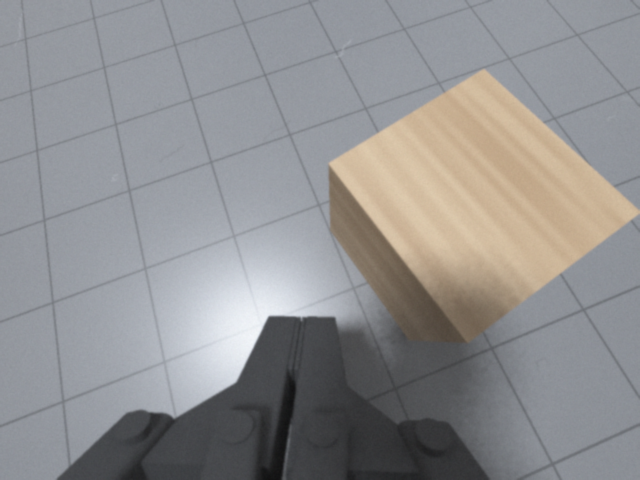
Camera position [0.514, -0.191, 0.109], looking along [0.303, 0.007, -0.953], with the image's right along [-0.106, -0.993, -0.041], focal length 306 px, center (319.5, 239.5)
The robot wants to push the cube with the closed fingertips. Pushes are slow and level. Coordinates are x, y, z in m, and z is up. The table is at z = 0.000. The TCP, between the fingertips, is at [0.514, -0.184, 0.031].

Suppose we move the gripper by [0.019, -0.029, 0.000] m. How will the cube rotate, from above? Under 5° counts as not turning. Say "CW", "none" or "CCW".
none
